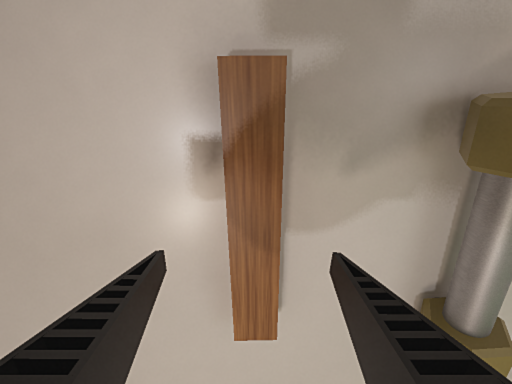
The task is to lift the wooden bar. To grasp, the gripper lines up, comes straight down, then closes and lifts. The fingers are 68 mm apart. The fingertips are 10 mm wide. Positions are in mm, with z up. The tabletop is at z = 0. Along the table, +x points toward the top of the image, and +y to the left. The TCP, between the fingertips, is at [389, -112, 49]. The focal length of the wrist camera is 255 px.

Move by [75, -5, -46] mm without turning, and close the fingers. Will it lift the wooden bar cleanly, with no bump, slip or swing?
Yes.

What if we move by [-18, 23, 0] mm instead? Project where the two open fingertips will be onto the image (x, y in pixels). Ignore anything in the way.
[119, 295] and [274, 296]
